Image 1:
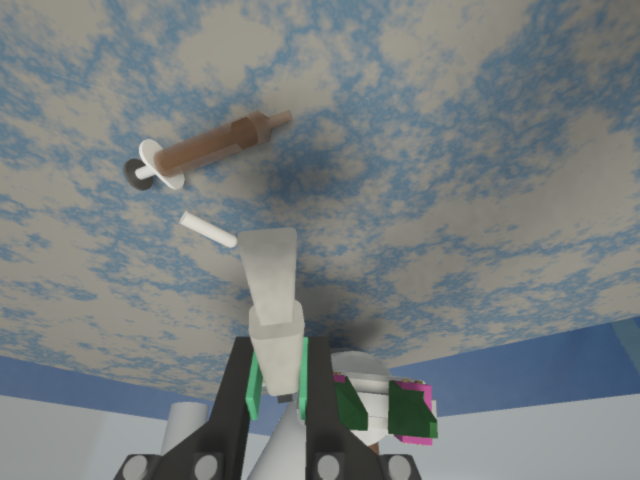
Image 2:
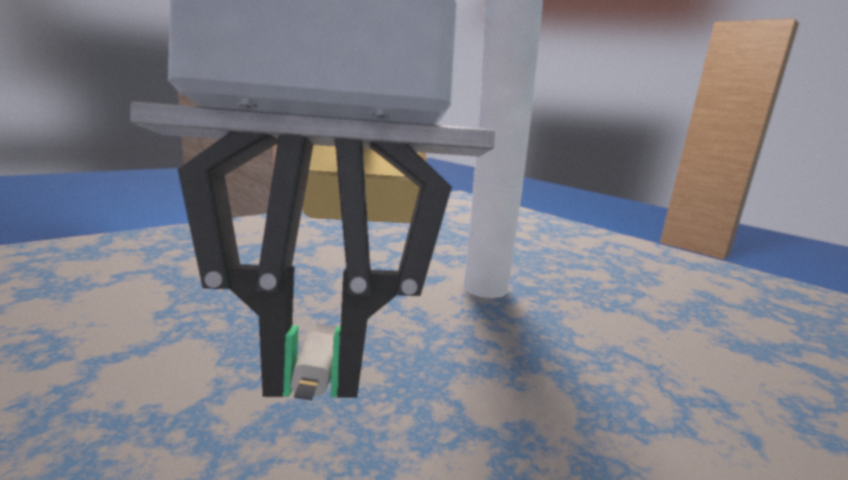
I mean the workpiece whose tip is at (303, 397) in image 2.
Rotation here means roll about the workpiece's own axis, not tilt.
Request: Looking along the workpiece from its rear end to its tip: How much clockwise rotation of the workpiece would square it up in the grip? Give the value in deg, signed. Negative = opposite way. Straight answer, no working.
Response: 9
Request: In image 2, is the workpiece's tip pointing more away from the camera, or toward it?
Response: Toward
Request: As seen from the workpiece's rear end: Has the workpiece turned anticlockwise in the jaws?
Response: Yes
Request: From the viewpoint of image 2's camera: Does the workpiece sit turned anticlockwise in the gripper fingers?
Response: No
